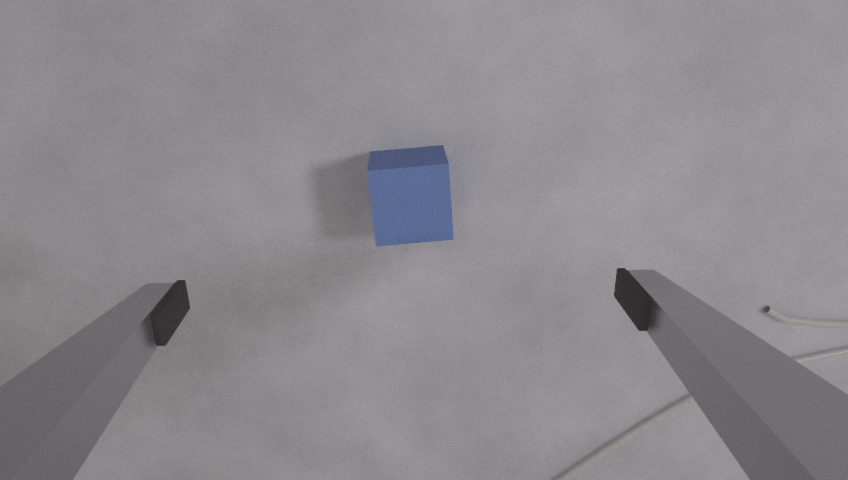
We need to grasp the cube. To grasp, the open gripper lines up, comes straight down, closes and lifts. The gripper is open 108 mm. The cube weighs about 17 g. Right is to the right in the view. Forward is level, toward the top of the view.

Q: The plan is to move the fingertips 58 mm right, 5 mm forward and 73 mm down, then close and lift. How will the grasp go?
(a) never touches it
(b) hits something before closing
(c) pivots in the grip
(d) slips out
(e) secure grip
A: b

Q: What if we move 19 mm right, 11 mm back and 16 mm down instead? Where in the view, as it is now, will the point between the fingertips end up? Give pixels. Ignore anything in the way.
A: [470, 297]

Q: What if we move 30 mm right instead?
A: [521, 285]

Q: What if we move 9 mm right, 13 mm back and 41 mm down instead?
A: [431, 268]

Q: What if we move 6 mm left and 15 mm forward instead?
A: [376, 232]

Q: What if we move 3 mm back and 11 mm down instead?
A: [403, 279]

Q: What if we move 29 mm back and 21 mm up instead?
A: [406, 436]

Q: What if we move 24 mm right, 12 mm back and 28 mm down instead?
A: [482, 281]
